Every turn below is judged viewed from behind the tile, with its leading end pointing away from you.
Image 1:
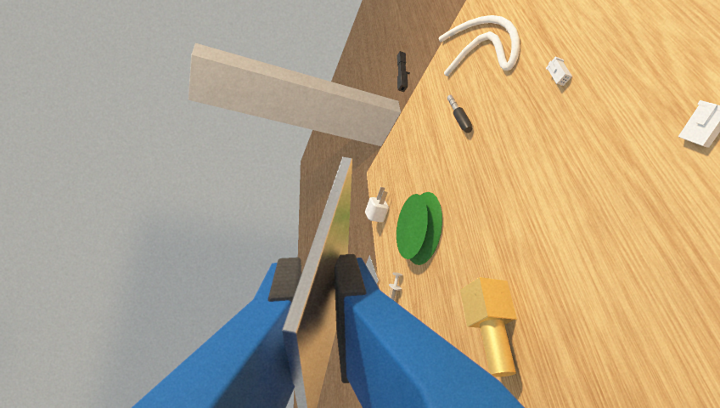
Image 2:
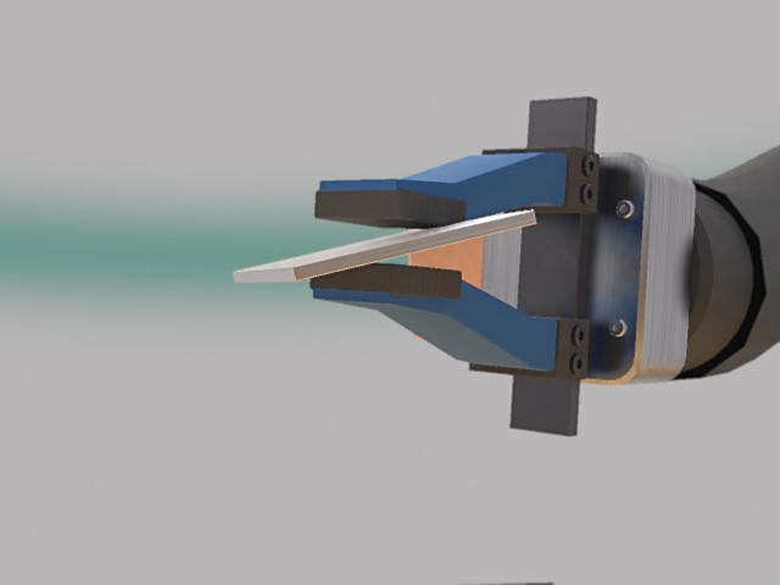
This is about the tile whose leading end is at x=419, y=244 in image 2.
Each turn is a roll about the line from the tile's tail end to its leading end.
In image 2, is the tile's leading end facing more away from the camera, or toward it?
toward

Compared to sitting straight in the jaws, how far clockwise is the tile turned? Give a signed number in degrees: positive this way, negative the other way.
17

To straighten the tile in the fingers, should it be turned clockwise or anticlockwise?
anticlockwise
